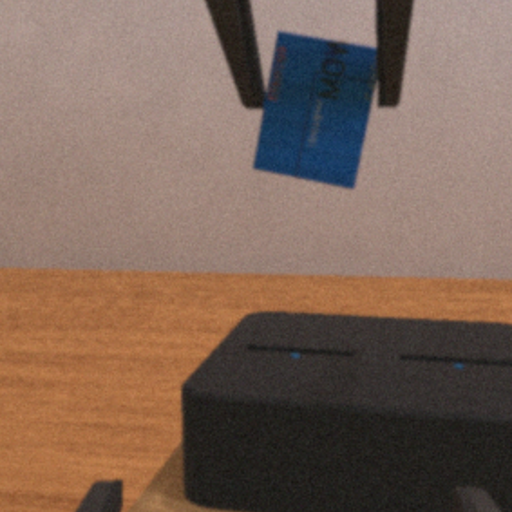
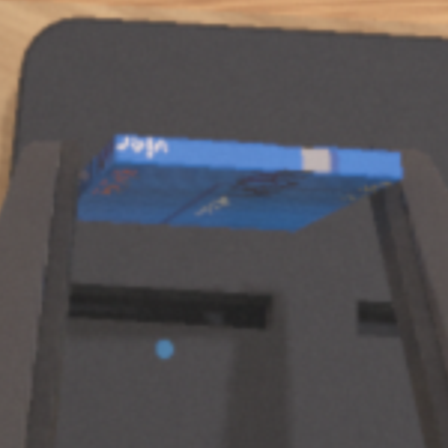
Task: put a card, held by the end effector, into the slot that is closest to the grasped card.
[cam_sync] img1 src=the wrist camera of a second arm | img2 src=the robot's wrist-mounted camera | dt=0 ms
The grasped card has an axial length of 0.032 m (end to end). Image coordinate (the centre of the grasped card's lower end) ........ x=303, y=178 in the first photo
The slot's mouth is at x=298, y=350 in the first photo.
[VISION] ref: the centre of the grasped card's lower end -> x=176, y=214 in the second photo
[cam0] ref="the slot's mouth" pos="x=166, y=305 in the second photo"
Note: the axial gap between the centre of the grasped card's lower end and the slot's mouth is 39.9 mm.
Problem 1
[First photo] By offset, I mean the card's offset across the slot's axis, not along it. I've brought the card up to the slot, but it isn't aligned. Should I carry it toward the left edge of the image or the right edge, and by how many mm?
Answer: The left edge, 1.1 mm
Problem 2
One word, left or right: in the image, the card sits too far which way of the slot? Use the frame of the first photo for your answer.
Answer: right
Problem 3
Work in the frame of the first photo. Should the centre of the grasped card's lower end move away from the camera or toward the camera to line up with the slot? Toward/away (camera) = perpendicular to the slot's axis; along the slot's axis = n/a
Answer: toward
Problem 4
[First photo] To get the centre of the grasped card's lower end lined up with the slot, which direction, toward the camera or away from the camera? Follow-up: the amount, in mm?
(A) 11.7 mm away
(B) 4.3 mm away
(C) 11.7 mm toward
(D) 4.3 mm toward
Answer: D
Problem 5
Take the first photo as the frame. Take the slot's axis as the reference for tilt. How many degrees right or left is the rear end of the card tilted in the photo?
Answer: 11° right.
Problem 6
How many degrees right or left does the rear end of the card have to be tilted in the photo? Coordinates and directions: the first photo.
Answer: 11° left.
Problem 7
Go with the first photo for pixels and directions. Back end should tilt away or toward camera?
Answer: away
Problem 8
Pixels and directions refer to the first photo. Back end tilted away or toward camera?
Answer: toward
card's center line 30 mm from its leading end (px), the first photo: x=328, y=48
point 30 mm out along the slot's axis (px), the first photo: x=298, y=223
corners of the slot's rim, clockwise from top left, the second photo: x=61, y=281, x=273, y=294, x=273, y=330, x=58, y=316
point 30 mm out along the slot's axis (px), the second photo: x=169, y=274
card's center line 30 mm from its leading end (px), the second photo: x=254, y=161
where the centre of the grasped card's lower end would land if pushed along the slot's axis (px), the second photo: x=171, y=266
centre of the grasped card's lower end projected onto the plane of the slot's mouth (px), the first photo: x=303, y=345
